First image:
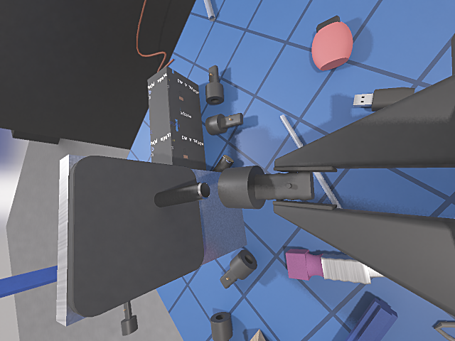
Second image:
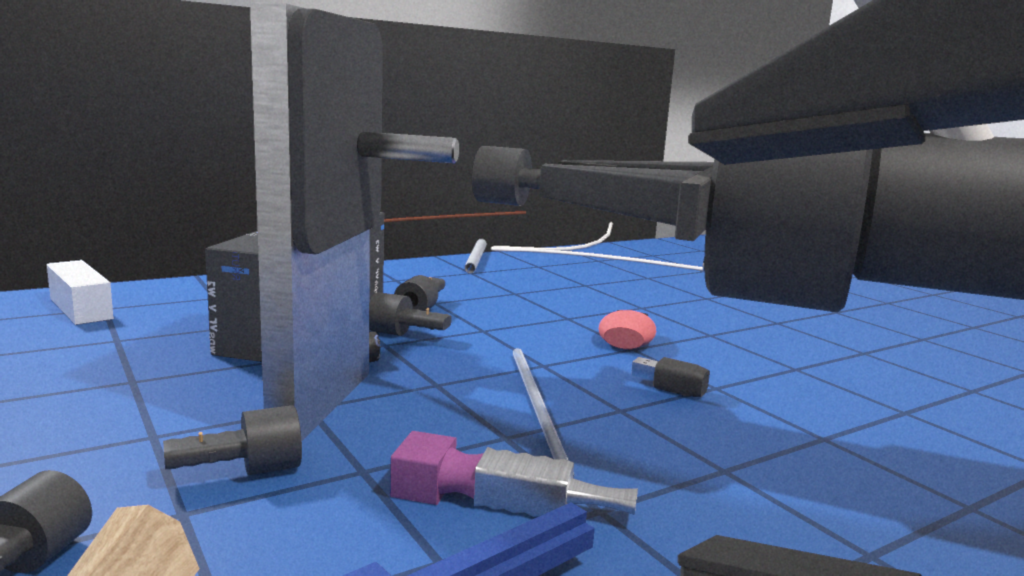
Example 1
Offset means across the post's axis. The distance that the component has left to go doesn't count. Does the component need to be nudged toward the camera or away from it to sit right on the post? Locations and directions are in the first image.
Toward it
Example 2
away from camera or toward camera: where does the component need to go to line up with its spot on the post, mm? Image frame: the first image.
toward camera, 7.8 mm
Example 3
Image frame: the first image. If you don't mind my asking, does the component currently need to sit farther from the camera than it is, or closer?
closer
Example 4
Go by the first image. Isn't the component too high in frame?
No
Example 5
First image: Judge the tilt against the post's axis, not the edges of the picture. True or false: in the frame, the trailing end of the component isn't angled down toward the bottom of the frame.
False
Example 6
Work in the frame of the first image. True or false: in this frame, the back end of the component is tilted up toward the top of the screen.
False
